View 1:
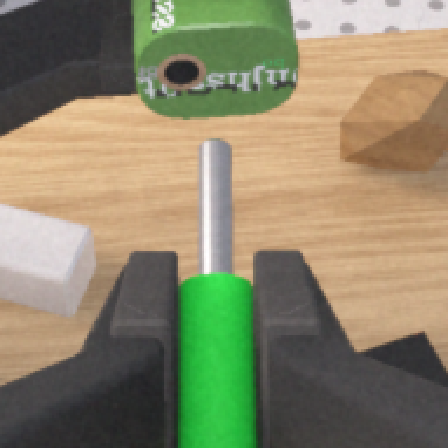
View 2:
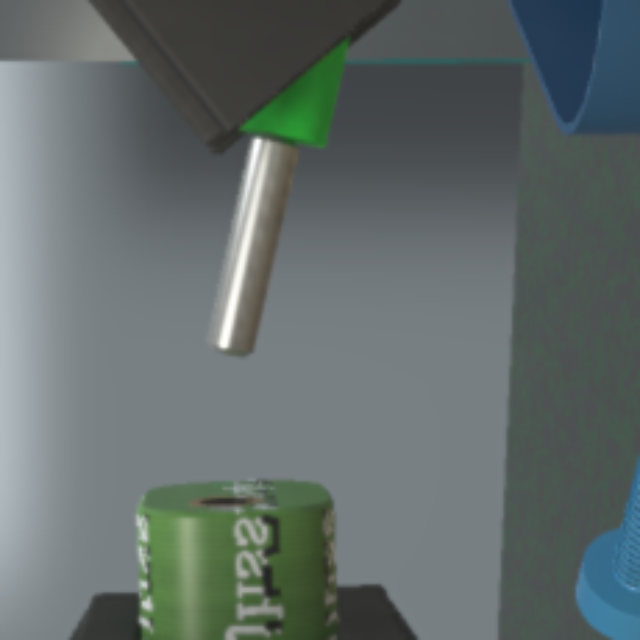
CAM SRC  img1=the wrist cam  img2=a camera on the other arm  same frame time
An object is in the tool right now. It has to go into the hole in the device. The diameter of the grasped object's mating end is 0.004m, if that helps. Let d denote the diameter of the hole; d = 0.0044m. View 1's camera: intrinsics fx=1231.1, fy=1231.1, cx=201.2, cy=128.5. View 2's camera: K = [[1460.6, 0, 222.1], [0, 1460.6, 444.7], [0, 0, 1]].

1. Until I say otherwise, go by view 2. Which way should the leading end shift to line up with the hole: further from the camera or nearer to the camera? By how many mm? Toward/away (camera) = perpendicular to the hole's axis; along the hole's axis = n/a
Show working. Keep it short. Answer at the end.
View 2: leading end at (228, 353), hole at (226, 501)
View 1: leading end at (214, 144), hole at (181, 72)
Let g be the gap along the axis, d the offset away from view 2's camera, and s the offset to the right in view 2
s ≈ 0.6 mm
In view 2 it looks 12.2 mm out along the axis: 0.99 g + 0.13 d = 12.2
In view 1 it looks 3.3 mm across the axis (right is positive): 1.0 d - 0.01 s = 3.3
Solving: g = 11.9 mm, d = 3.3 mm
Final answer: Nearer, 3.3 mm
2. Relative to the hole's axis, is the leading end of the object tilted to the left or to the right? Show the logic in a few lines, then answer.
Leading end at (228, 353)
20 mm back along its center line: (282, 111)
If it were straight, that would be at (220, 107)
The difference has a component of 60.9 px to the right
At about 12.36 px/mm, that's 60.9 / 12.36 = 4.9 mm
Its back end leans asin(4.9 / 20) = 14° that way, so its leading end points to the left
Final answer: Left
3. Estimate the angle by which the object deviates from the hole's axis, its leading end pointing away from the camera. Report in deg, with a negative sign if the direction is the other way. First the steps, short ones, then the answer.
If it were straight, the object would be seen about 88° from end-on
It's seen about 85° from end-on
Its back end leans 88 - 85 = 3° nearer to the camera, so its leading end points further from the camera
Final answer: 3
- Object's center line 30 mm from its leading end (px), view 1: (217, 393)
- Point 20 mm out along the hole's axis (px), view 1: (190, 195)
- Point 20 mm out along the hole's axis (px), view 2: (218, 253)
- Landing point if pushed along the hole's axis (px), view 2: (233, 496)
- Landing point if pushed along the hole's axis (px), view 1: (208, 74)
